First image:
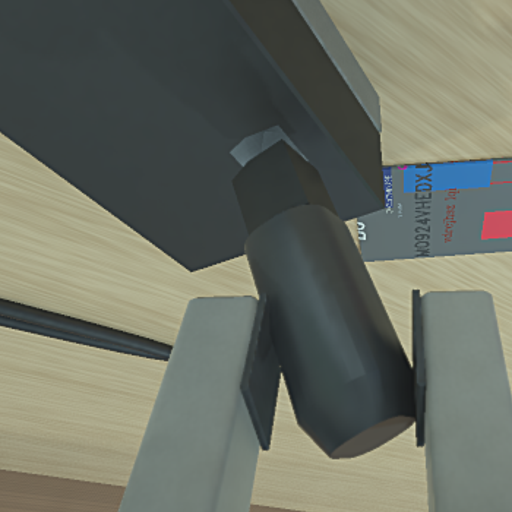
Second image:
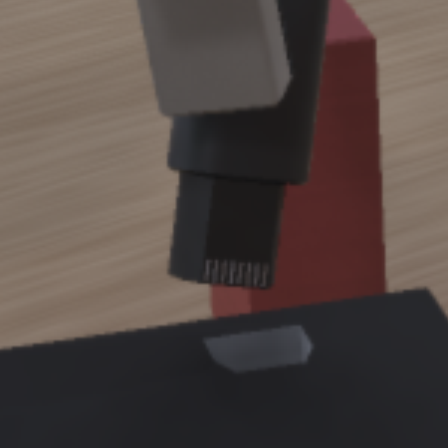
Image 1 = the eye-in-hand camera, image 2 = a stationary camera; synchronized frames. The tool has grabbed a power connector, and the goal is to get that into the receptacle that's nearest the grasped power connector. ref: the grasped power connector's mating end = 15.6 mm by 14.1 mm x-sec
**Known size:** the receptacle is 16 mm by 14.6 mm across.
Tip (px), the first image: [273, 172]
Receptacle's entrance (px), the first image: [269, 157]
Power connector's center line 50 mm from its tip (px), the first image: [362, 405]
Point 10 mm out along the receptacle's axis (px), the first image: [265, 189]
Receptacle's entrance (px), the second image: [261, 349]
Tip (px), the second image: [224, 282]
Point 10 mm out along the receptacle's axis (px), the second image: [258, 292]
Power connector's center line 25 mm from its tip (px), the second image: [243, 128]
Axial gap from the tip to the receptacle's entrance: 10.3 mm
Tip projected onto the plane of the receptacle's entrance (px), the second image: [227, 341]
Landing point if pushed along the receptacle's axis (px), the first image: [277, 138]

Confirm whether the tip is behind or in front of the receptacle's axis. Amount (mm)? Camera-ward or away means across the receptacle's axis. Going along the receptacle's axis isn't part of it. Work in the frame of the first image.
In front, 6.6 mm

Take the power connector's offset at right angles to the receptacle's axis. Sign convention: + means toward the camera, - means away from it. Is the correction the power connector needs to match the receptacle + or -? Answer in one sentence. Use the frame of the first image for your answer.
The correction is -.

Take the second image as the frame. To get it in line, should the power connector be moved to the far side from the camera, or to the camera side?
To the camera side, 4.0 mm.
